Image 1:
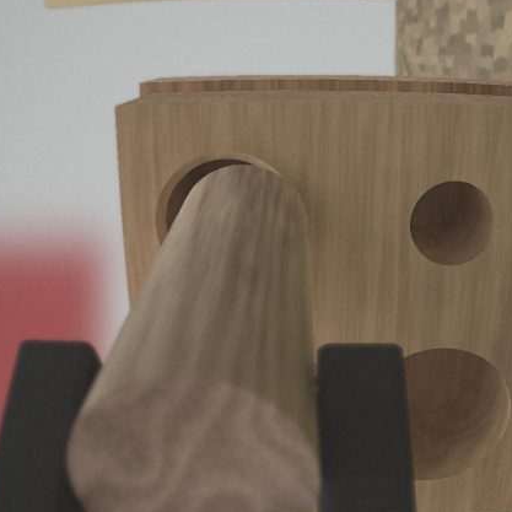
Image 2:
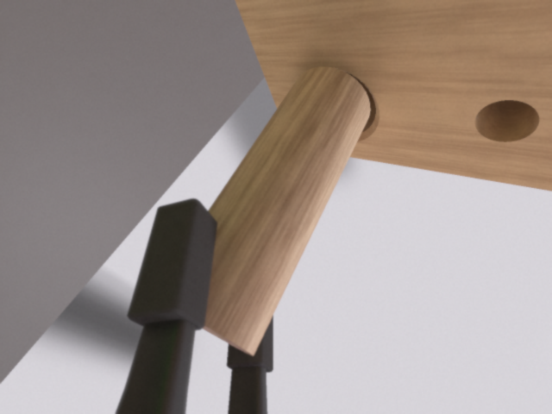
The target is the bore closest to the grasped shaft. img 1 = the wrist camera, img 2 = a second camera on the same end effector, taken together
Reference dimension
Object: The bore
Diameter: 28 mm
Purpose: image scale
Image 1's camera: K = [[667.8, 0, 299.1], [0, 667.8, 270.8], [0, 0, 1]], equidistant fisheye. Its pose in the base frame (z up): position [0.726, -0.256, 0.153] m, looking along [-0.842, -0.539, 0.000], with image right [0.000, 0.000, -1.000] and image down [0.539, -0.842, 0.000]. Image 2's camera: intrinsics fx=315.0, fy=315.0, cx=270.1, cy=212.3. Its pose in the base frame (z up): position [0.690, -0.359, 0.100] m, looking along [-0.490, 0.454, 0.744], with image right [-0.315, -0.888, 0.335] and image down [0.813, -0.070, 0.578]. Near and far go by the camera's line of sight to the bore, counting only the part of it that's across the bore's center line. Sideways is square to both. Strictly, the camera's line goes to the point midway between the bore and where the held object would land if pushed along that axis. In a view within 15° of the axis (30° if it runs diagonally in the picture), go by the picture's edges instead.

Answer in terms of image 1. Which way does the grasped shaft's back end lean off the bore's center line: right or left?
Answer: right

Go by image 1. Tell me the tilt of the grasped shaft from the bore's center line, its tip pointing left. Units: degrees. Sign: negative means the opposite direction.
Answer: 2
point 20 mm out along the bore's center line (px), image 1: (215, 250)
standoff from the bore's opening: 2.6 mm
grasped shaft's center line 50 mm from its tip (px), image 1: (219, 342)
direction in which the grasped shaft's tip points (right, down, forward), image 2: [0.45, -0.79, 0.42]
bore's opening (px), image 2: (335, 108)
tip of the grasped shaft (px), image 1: (243, 226)

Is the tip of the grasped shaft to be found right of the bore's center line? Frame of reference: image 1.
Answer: yes

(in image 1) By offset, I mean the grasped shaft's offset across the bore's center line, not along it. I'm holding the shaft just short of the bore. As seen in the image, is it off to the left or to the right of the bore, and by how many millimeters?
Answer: To the right, 3.8 mm
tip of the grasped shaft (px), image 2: (329, 104)

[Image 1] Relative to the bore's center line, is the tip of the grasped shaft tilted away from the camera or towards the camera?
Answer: towards

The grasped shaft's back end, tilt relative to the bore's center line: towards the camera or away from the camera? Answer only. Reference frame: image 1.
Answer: away
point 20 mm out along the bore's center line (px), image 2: (308, 148)
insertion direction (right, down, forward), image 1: [0.00, -0.33, 0.94]
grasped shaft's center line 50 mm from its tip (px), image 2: (261, 221)
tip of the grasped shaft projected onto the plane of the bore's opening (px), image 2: (333, 99)
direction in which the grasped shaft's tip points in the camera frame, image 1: [0.00, -0.40, 0.92]
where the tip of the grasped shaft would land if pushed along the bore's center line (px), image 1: (244, 223)
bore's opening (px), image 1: (226, 223)
